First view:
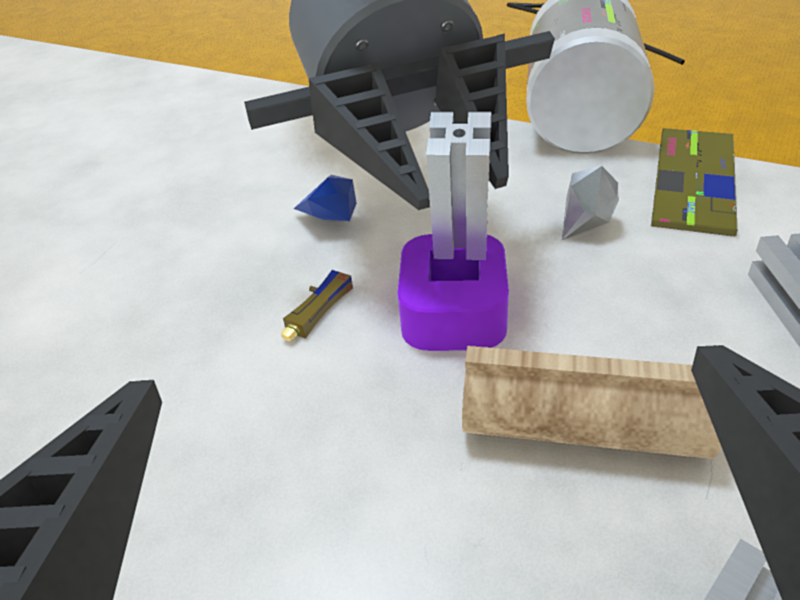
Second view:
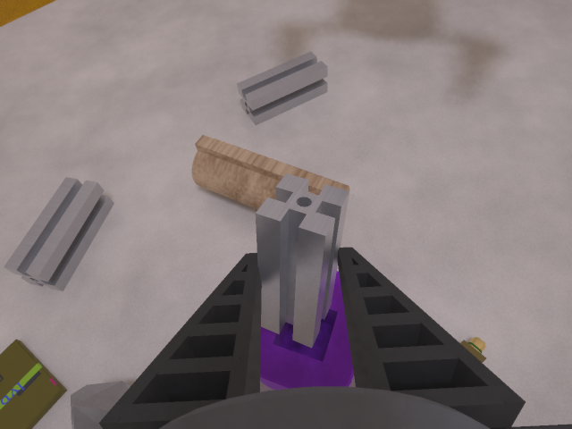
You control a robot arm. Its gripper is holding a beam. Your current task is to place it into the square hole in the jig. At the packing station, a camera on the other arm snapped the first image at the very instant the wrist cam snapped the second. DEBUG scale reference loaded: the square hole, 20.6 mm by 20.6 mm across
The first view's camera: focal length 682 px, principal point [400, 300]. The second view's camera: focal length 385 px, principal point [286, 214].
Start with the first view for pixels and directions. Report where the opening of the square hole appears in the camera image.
[454, 264]
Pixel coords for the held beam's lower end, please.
[461, 239]
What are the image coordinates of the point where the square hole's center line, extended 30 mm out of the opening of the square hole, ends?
[452, 202]
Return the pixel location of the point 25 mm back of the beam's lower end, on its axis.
[460, 196]
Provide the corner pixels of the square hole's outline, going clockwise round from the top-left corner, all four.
[429, 250], [479, 249], [480, 280], [428, 281]
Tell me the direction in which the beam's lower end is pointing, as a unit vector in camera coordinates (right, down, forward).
[0.09, 0.55, 0.83]
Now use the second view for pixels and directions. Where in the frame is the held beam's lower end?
[297, 315]
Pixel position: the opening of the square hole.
[305, 327]
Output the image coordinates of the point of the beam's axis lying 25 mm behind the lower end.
[299, 272]
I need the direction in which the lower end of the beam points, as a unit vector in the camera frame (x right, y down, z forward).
[-0.02, 0.74, 0.67]
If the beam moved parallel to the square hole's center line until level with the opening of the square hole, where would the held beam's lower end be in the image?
[298, 325]
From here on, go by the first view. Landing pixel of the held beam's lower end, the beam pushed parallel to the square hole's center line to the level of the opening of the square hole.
[461, 264]
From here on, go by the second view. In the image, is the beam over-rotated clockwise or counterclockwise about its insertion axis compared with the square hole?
clockwise
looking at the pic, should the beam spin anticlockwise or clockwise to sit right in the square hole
anticlockwise
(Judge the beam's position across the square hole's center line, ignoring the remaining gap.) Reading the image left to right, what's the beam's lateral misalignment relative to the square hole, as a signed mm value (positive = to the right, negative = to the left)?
-3 mm
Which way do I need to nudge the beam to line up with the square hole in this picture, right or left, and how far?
Right, 3 mm
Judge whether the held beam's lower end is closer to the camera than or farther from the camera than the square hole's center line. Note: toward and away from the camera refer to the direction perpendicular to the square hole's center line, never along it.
farther
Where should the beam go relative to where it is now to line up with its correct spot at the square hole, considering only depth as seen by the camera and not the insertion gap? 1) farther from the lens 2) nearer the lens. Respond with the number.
2
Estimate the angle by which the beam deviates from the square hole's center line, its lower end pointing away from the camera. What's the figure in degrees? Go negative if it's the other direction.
-14
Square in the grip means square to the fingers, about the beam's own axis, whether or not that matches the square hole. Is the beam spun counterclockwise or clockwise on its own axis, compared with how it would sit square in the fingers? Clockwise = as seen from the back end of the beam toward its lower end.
clockwise
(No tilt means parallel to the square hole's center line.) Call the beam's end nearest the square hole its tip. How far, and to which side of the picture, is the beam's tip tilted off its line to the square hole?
7° to the left
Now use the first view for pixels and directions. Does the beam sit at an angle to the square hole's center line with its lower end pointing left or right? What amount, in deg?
0°
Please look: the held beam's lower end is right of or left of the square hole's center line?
right
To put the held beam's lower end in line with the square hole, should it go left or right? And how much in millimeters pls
3 mm left
